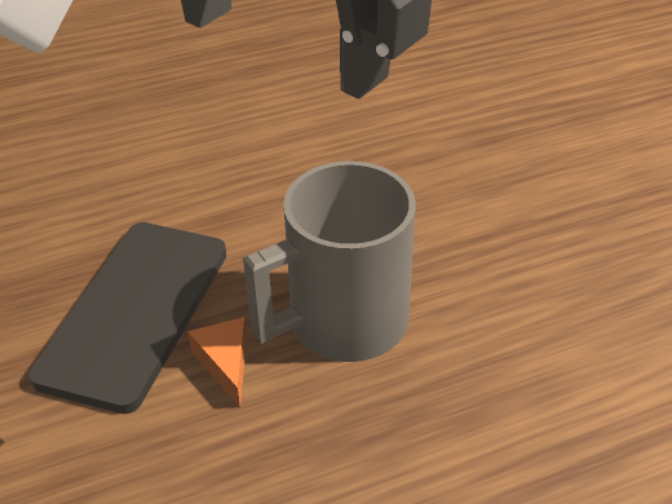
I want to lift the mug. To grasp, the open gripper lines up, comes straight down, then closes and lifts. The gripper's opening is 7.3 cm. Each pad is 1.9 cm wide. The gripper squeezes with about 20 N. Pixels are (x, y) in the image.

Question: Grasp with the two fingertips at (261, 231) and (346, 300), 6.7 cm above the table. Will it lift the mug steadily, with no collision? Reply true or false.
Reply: true
